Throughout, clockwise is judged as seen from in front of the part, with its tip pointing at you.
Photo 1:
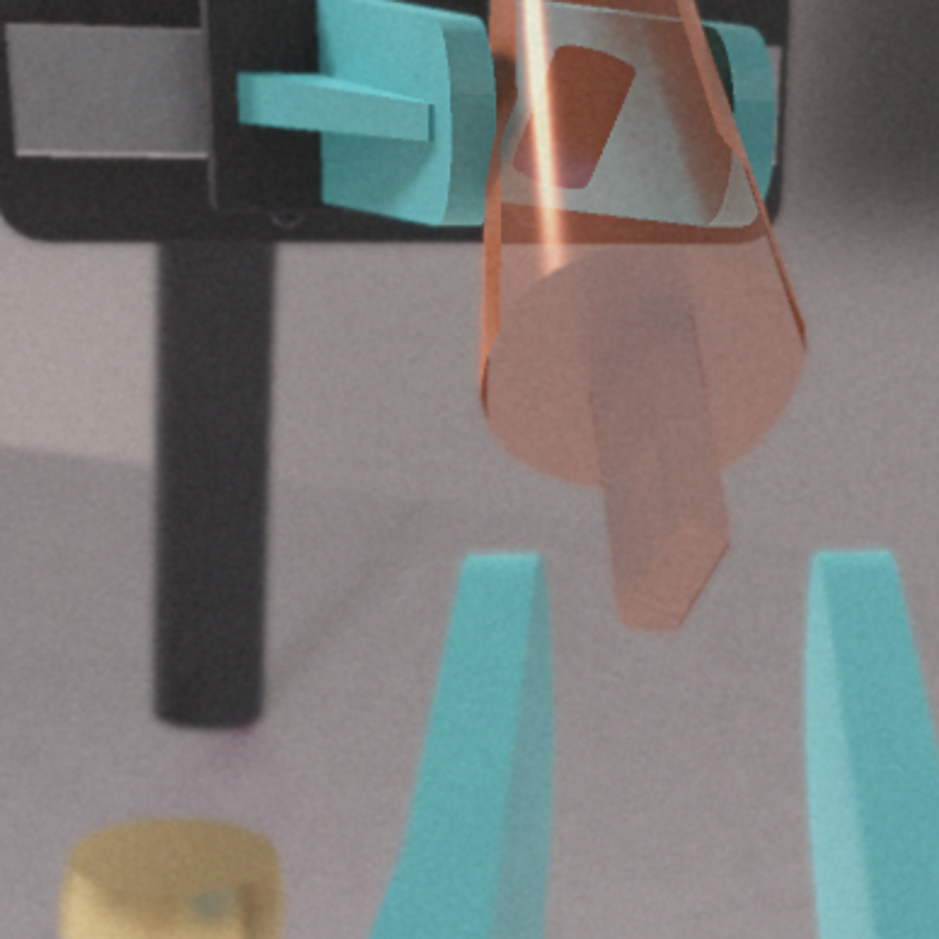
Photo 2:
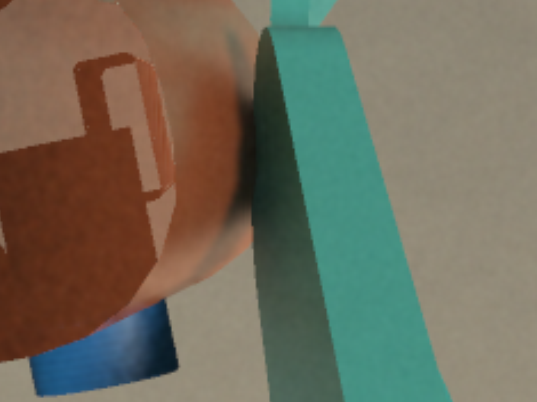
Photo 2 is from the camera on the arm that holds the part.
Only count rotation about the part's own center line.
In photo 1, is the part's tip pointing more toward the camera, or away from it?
toward
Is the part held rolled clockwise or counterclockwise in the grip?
clockwise
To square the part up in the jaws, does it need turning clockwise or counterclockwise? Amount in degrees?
counterclockwise, 11°
